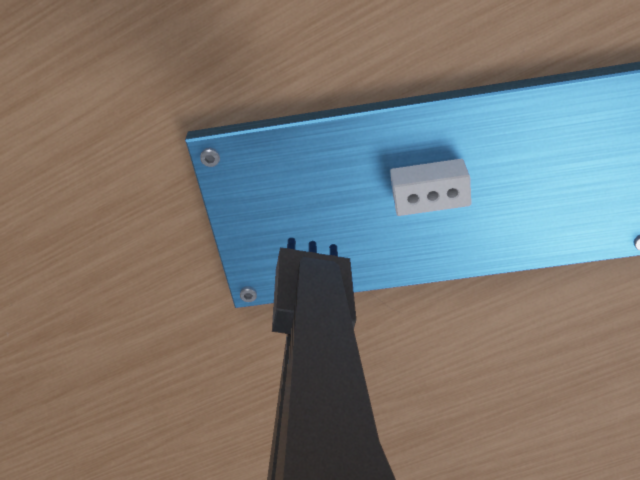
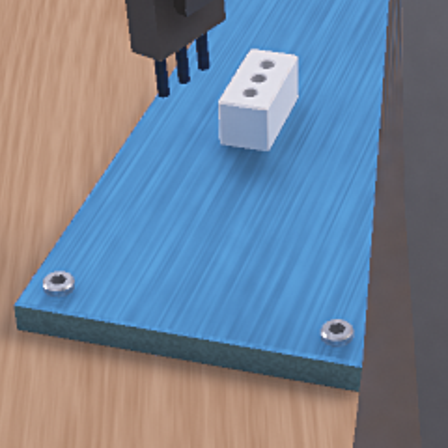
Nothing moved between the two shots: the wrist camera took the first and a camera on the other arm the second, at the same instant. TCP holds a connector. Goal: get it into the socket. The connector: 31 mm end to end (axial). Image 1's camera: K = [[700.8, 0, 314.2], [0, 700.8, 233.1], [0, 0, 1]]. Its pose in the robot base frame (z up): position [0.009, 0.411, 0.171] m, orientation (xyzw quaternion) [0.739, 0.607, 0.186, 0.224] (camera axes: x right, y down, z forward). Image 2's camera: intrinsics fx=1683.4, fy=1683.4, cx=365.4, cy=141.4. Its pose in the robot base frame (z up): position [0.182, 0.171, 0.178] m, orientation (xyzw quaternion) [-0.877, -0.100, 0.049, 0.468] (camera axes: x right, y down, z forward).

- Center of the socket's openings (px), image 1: (432, 196)
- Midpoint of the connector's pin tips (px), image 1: (312, 244)
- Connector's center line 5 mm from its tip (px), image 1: (312, 255)
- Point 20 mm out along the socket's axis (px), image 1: (445, 240)
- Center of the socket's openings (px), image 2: (258, 77)
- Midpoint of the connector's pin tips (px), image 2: (184, 80)
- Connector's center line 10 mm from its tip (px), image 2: (178, 26)
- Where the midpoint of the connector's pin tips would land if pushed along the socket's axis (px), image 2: (189, 169)
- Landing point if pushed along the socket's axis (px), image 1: (312, 205)

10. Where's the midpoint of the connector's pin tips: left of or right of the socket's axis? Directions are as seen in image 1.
Left

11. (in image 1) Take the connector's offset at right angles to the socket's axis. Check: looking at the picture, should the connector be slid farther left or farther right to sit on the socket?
Farther right

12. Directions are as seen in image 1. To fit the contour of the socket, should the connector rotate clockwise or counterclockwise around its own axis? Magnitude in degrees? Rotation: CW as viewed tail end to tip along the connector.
20° counterclockwise

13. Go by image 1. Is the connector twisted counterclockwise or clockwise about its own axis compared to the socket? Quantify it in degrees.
20° clockwise

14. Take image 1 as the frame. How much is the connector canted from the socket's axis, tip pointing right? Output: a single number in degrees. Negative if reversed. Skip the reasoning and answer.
-1

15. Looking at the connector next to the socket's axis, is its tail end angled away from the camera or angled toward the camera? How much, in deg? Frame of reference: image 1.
3° toward
